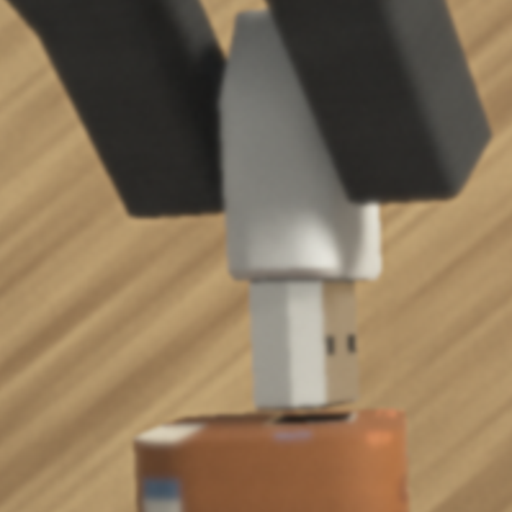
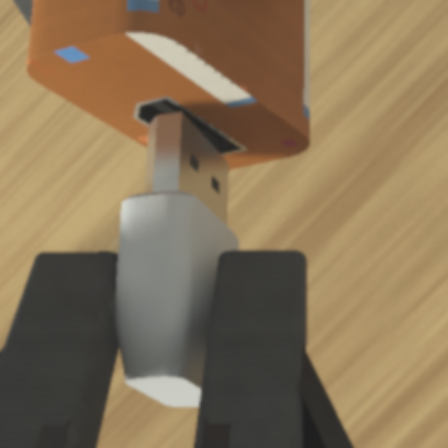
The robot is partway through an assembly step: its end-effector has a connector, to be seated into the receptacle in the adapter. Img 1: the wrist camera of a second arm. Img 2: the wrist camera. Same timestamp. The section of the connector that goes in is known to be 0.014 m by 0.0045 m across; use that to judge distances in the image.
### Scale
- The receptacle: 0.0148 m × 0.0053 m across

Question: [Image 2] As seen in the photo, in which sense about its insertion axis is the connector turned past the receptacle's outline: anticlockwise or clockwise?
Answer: clockwise
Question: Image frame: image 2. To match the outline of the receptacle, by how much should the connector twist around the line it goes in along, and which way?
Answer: Anticlockwise, 12°.
